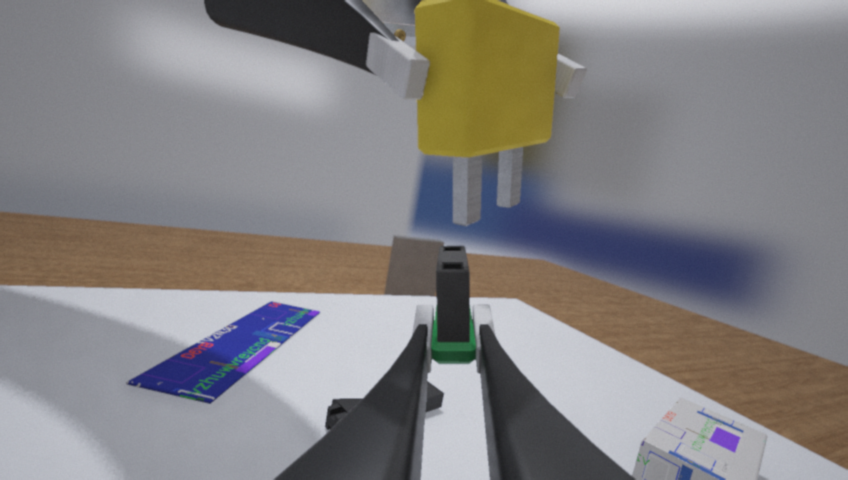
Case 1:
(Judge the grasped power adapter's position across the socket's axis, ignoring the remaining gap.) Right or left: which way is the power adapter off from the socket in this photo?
It's off to the right.

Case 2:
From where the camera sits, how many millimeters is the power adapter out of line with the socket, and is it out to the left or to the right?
10 mm, to the right

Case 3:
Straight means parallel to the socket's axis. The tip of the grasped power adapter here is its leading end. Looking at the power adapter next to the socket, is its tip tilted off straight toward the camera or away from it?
Its tip is tilted off away from the camera.

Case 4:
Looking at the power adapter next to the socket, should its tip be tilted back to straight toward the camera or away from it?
Its tip should be tilted back toward the camera.
